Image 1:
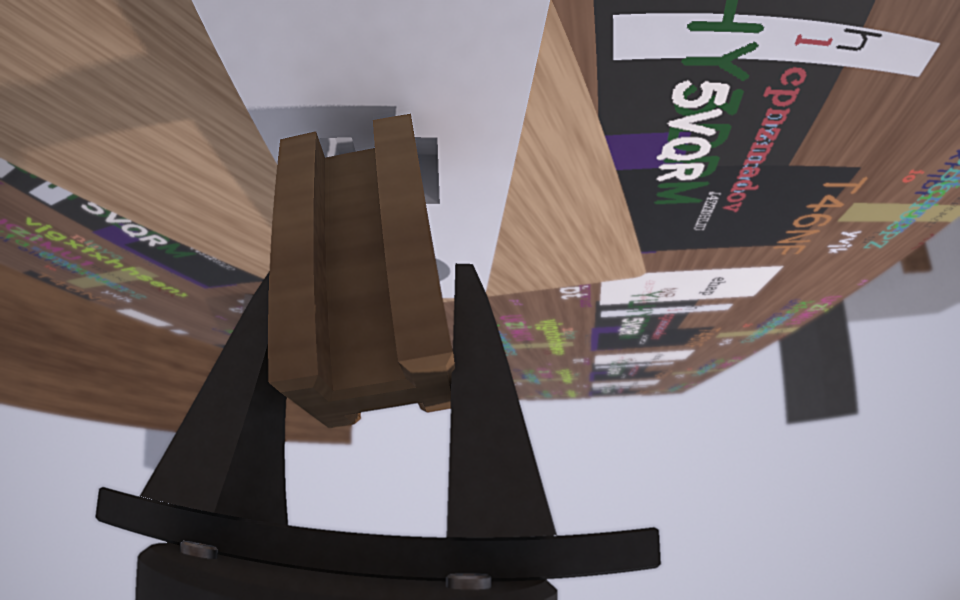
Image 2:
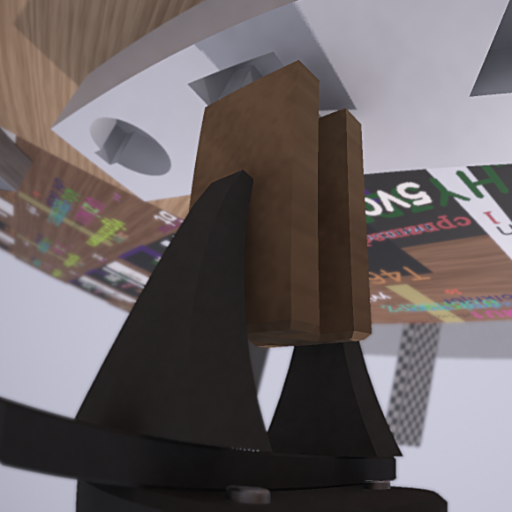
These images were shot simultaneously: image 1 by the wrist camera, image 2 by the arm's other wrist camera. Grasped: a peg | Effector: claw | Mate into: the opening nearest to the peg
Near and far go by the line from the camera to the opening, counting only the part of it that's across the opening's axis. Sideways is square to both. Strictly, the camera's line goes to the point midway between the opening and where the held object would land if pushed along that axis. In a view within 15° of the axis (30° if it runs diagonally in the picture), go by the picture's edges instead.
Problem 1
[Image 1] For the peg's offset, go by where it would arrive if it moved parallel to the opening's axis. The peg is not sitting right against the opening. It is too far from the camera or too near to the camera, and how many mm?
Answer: Too near to the camera, by 11.0 mm.
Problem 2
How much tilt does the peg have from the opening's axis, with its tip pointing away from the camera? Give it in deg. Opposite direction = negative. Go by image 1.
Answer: +13
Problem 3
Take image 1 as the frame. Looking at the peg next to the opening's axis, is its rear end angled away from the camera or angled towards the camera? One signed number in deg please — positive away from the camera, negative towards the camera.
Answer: -13
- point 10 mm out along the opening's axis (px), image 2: (245, 138)
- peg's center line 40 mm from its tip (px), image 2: (278, 287)
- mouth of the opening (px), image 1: (377, 173)
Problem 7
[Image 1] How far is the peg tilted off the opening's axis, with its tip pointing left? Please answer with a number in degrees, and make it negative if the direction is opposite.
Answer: +9
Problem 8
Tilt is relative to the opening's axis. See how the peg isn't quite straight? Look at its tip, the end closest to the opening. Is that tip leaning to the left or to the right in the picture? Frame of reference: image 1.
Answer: Left
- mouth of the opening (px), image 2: (259, 108)
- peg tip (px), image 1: (356, 166)
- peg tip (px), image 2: (284, 110)
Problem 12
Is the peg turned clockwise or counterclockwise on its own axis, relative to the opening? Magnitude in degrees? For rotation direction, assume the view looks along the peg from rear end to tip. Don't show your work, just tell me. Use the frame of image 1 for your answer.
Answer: counterclockwise, 2°
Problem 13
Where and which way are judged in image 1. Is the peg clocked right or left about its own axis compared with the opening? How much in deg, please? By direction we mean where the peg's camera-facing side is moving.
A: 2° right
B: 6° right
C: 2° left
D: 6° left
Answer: C
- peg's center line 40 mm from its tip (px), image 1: (370, 344)
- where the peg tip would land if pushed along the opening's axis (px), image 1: (360, 144)
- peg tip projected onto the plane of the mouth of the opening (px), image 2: (292, 92)
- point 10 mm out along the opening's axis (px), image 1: (373, 211)
